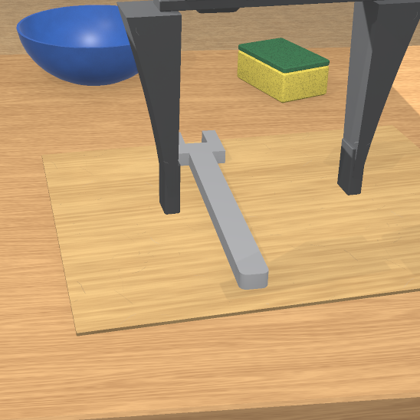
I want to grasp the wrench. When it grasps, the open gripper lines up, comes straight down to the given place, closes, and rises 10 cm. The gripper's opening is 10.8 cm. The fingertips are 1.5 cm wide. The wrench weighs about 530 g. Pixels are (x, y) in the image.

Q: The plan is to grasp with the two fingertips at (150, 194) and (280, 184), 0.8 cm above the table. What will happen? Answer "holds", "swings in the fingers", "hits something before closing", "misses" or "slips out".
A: holds
